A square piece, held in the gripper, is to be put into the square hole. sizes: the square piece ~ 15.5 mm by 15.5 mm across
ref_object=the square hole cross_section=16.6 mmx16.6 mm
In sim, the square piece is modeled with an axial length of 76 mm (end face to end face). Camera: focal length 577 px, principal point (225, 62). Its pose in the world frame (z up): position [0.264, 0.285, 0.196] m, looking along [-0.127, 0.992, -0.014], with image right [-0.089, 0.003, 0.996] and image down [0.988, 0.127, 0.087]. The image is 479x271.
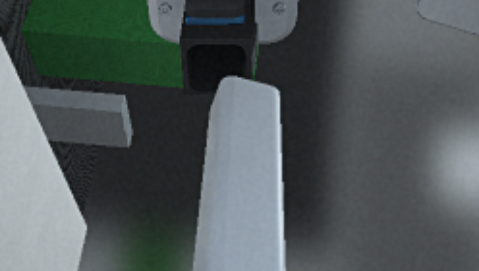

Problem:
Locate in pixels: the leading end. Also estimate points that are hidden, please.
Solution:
(244, 100)
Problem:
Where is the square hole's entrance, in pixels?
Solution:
(216, 68)
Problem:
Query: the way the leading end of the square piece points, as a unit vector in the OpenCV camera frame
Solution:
[0.05, -0.61, 0.79]
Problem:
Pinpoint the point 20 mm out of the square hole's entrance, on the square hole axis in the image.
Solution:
(213, 115)
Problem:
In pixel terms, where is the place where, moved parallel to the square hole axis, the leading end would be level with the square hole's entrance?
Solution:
(244, 62)
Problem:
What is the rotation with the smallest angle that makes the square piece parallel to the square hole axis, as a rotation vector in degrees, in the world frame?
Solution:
[-1, -1, -2]
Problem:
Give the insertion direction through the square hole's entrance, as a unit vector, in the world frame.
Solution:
[-0.68, 0.73, -0.04]
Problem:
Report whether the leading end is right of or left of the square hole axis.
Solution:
Right
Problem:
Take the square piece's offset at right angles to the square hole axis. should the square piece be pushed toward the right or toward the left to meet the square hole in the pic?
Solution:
toward the left
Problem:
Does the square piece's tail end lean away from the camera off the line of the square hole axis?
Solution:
Yes
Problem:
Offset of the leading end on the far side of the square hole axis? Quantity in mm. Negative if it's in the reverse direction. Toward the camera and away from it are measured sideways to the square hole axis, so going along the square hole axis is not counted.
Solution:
-2.6
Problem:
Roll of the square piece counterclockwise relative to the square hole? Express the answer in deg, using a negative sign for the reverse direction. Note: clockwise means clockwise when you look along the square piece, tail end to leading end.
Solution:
-17
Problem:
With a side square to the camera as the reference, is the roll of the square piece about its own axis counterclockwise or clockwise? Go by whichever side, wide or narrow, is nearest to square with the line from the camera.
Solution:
Clockwise
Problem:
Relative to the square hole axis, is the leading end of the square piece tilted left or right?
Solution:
Right
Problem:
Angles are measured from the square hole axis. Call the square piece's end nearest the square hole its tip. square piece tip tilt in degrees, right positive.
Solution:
2
